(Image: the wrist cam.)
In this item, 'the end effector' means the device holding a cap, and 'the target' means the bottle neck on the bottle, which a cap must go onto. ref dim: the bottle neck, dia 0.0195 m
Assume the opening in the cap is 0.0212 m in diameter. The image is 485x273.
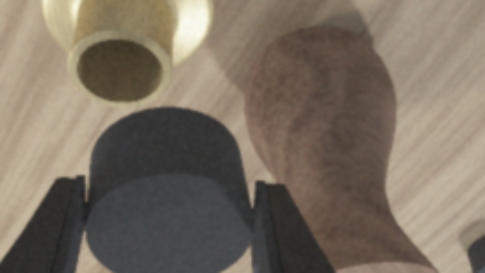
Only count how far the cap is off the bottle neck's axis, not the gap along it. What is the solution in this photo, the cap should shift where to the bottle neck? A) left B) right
A

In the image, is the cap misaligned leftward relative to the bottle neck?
No

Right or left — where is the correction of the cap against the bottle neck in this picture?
Left

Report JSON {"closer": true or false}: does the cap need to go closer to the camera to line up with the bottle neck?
{"closer": true}

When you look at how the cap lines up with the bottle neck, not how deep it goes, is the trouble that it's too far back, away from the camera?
Yes

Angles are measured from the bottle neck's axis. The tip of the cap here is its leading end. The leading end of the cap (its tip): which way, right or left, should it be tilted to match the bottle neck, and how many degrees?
Right, 3°

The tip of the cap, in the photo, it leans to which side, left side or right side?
left

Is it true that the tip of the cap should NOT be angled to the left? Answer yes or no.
yes

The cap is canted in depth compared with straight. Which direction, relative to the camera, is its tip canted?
Away from the camera
